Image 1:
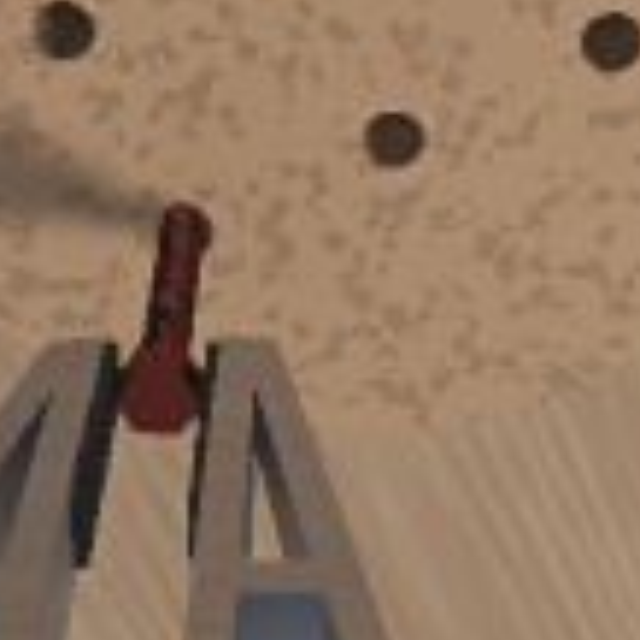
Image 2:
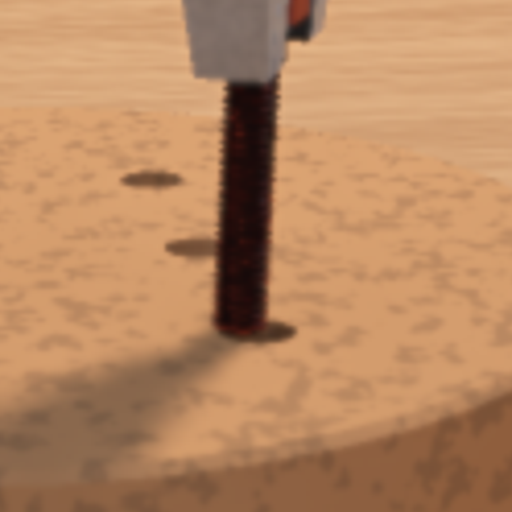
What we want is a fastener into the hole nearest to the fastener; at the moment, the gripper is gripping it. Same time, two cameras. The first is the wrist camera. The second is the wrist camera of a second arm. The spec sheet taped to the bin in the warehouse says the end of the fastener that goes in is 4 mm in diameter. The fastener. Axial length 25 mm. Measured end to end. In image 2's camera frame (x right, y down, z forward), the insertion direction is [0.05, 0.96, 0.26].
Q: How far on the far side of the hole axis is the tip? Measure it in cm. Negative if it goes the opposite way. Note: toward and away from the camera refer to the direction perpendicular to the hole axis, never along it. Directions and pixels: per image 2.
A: 0.04
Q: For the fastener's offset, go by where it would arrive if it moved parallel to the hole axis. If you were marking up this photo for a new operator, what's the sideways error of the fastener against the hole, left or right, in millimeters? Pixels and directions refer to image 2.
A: Left, 1.3 mm
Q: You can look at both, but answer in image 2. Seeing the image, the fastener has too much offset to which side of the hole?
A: The left
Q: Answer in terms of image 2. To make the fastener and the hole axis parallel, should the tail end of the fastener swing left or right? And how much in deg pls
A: Left, 2 degrees
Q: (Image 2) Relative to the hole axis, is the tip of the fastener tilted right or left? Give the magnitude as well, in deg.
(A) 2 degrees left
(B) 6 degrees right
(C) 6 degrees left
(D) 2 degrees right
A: A
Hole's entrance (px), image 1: (183, 233)
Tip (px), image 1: (183, 221)
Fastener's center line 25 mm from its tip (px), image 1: (157, 403)
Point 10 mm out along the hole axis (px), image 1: (173, 295)
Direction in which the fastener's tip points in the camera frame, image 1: [0.01, -0.40, 0.92]
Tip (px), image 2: (239, 325)
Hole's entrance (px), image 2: (257, 331)
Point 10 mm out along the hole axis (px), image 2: (258, 193)
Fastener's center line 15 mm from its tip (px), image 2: (249, 119)
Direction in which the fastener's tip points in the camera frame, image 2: [0.01, 0.96, 0.28]
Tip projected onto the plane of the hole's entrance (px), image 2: (238, 328)
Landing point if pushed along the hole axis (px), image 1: (183, 219)
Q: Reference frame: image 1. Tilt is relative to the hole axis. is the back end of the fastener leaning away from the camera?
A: yes
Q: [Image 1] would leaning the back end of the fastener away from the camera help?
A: no
